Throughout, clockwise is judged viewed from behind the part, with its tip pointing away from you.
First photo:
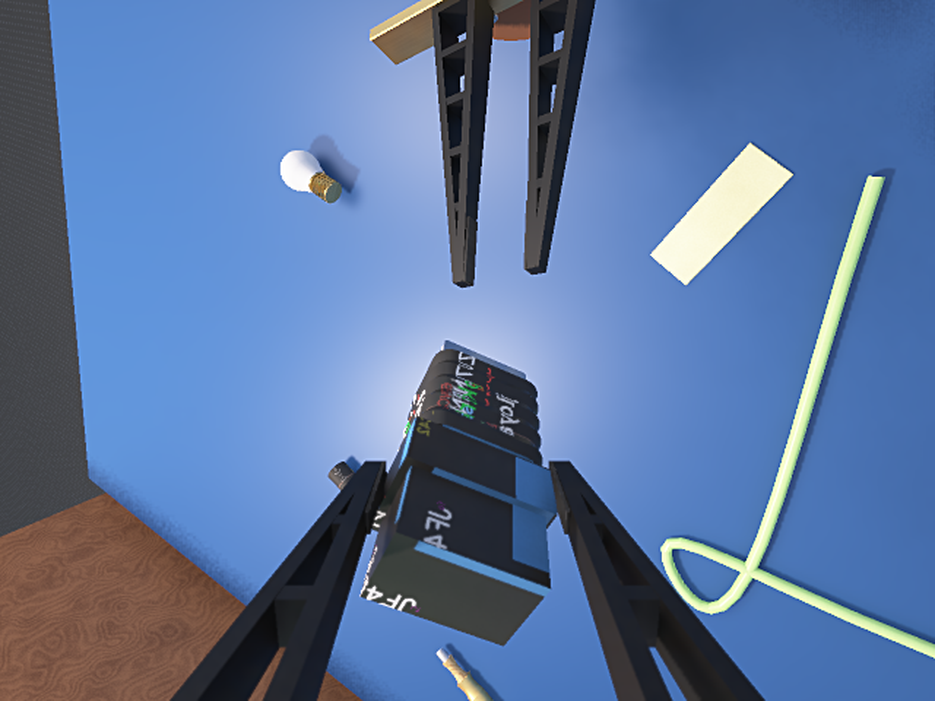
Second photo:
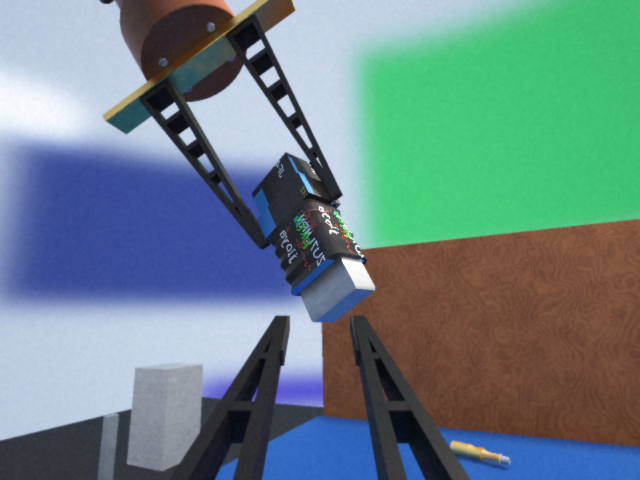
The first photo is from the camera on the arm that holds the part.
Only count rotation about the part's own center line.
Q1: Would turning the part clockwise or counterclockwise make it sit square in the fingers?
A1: Counterclockwise

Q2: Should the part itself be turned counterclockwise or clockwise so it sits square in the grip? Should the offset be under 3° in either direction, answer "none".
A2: Counterclockwise
